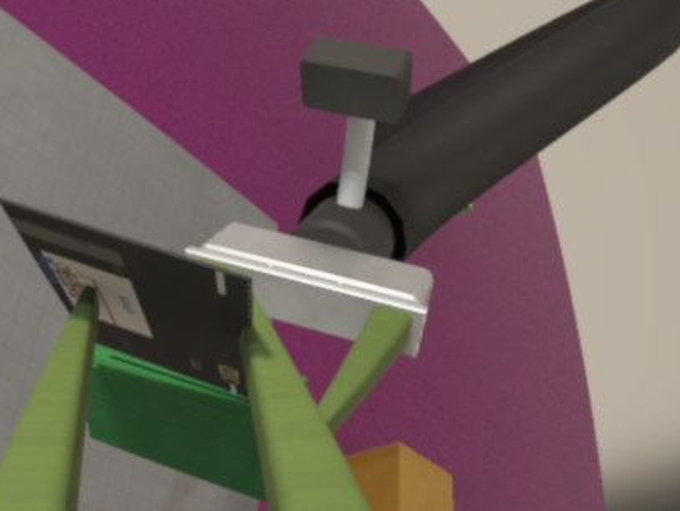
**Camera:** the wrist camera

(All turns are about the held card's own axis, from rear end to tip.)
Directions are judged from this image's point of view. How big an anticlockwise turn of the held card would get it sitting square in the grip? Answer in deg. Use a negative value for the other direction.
23.7

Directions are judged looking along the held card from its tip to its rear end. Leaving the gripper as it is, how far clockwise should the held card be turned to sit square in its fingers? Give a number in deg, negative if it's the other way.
23.7

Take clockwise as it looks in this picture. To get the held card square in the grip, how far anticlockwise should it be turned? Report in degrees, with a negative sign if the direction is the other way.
23.7

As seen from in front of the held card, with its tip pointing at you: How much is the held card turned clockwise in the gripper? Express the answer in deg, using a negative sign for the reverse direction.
-23.7
